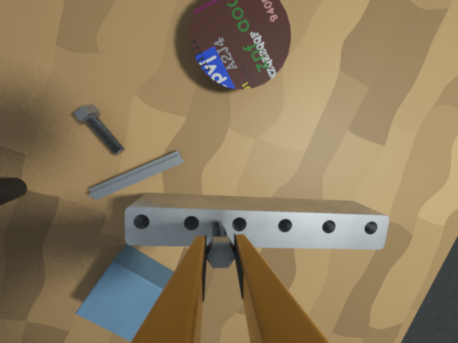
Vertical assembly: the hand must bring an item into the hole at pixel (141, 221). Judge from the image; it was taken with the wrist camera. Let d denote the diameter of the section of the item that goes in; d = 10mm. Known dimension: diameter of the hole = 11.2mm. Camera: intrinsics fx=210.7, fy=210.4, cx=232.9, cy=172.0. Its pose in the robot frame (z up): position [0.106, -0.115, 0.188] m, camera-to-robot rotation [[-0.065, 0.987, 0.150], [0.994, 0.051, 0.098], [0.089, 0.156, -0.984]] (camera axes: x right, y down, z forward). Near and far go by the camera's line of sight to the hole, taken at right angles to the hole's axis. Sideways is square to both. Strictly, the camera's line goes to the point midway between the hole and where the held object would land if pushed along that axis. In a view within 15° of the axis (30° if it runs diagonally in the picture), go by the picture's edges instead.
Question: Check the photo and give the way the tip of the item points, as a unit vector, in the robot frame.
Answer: [0.02, 0.00, -1.00]

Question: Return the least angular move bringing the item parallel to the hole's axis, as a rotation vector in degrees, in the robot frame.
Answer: [0, 1, 0]

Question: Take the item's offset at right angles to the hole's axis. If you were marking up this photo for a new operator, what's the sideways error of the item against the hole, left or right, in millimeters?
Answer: Right, 53.3 mm

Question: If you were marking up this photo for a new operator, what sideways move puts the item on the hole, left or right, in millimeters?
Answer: Left, 53.3 mm

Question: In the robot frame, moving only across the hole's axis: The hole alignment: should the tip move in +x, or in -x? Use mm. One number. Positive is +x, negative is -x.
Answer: -2.2

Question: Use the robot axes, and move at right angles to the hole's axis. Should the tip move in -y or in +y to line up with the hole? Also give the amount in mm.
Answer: 55.4 mm -y
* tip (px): [218, 226]
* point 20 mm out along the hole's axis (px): [130, 234]
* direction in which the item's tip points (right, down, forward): [-0.10, -0.13, 0.99]
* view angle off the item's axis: 22.1°
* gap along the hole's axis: 0.3 mm
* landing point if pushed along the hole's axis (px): [218, 226]
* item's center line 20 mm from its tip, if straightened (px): [219, 239]
